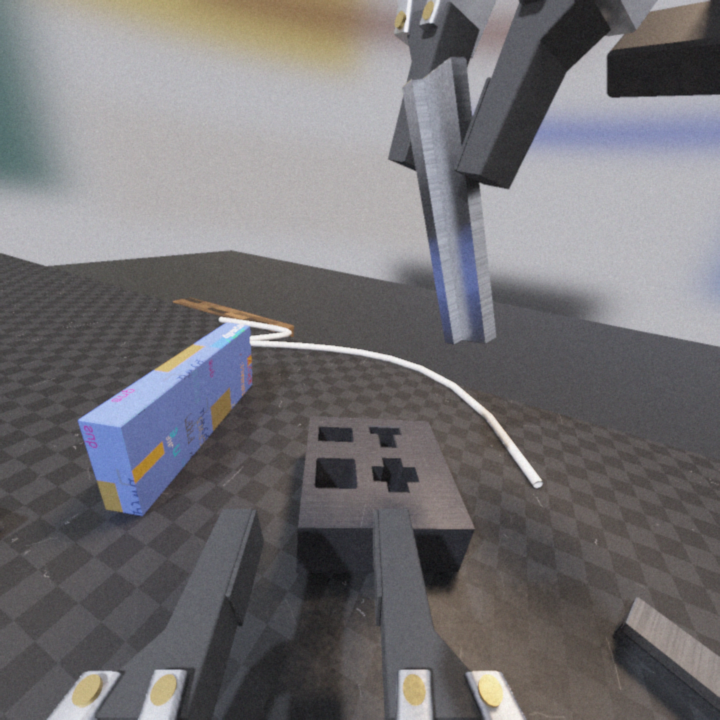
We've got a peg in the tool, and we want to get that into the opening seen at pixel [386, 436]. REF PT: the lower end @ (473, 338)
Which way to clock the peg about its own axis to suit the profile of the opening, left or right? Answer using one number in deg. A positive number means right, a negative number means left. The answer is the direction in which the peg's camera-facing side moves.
-29.6

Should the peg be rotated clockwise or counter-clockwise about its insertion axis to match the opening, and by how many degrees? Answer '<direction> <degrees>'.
clockwise 29.6

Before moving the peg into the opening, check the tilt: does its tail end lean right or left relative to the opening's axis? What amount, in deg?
20.8 deg left

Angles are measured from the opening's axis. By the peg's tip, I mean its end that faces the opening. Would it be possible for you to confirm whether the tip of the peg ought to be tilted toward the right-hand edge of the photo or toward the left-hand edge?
It ought to be tilted toward the left-hand edge.

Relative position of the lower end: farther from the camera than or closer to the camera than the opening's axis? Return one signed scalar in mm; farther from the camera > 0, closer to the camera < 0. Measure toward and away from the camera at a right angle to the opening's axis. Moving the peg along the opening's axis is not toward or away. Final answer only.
-22

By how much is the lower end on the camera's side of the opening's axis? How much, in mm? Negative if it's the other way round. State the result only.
+22

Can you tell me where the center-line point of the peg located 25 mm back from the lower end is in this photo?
(465, 279)

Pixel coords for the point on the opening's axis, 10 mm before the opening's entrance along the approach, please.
(388, 422)

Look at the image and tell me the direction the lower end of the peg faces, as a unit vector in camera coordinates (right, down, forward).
[0.25, 0.90, 0.36]

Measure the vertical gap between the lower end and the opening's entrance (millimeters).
77

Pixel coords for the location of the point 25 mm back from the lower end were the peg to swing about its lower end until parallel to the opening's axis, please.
(490, 278)

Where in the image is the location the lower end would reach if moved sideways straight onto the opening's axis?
(408, 311)
